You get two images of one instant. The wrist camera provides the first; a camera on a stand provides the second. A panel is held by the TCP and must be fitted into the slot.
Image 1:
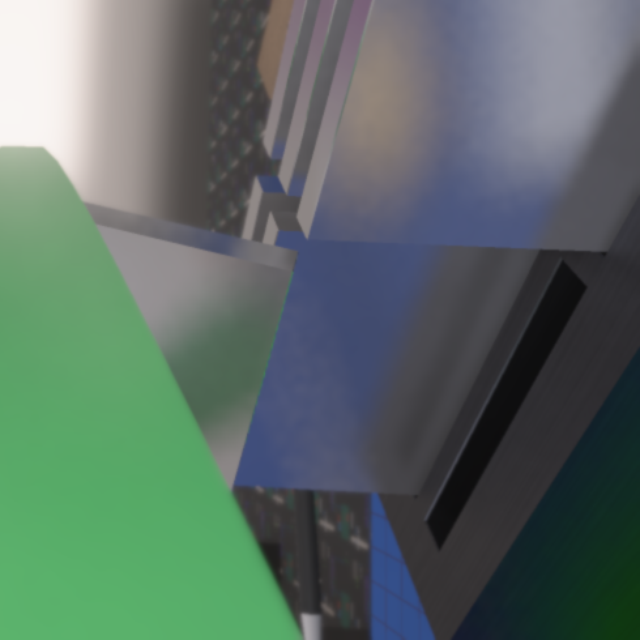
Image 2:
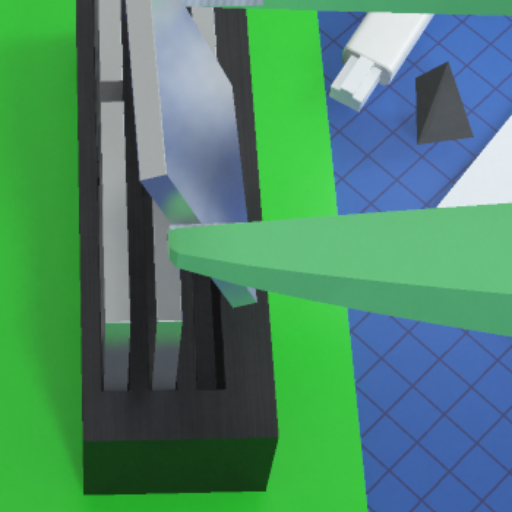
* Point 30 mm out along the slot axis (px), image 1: (327, 414)
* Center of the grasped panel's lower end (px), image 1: (252, 418)
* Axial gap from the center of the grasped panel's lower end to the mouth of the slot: 45.4 mm
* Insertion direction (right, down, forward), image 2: [-0.03, 0.54, 0.84]
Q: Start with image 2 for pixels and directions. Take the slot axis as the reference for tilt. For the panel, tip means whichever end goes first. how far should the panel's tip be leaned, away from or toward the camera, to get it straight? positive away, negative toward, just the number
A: -4°
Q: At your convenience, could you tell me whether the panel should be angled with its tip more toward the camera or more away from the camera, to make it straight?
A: Toward
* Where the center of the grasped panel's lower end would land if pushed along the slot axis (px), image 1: (511, 431)
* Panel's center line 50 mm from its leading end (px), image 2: (173, 102)
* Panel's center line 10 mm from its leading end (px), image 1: (197, 401)
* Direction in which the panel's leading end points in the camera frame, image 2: [0.33, 0.50, 0.80]
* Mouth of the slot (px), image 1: (492, 422)
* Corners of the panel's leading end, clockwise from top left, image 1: (299, 251), (293, 271), (215, 550), (222, 526)
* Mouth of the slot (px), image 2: (205, 278)
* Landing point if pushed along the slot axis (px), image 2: (222, 268)
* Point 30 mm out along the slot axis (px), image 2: (211, 230)
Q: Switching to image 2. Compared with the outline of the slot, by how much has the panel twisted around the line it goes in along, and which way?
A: Anticlockwise, 2°.
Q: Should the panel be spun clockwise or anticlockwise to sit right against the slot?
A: clockwise
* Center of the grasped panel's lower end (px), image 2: (232, 193)
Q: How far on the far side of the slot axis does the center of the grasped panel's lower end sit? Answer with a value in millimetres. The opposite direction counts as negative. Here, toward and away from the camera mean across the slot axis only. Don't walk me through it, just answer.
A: +4.0
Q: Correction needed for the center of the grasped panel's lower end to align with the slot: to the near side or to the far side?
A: Near side
